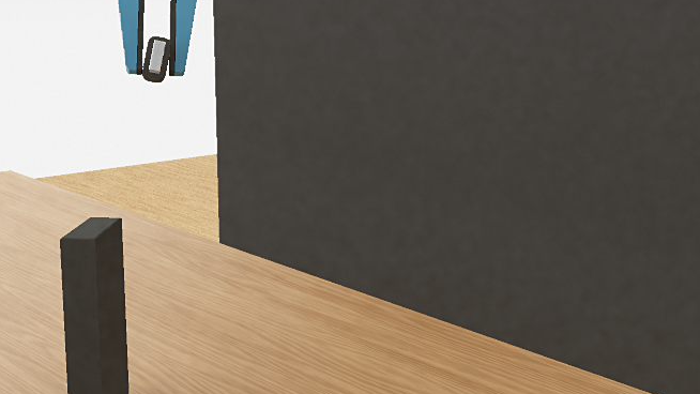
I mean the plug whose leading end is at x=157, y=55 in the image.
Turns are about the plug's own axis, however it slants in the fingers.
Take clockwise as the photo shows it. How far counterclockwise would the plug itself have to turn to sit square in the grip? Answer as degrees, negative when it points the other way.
8.7

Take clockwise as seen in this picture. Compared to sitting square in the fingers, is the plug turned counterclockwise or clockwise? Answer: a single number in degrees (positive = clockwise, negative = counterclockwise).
8.7

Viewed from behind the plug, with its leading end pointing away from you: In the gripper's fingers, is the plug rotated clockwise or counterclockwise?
Counterclockwise
